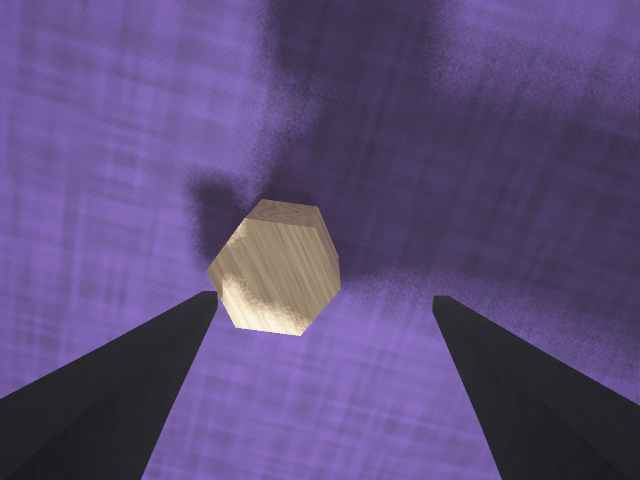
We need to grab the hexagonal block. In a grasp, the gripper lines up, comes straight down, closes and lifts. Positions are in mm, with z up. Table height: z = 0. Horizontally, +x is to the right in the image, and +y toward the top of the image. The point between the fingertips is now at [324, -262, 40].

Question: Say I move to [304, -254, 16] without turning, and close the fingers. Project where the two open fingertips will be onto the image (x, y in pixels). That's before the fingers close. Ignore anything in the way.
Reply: [183, 251] and [365, 254]

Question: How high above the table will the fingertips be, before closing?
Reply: 16 mm

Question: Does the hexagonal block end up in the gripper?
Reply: Yes

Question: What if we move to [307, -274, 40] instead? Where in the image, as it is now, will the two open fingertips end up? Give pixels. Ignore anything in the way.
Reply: [169, 333] and [377, 337]

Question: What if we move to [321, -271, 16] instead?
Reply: [230, 294] and [407, 297]

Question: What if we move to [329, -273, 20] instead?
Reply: [249, 303] and [431, 307]

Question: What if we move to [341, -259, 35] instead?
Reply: [275, 284] and [484, 288]

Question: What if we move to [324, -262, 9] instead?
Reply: [241, 264] and [413, 267]
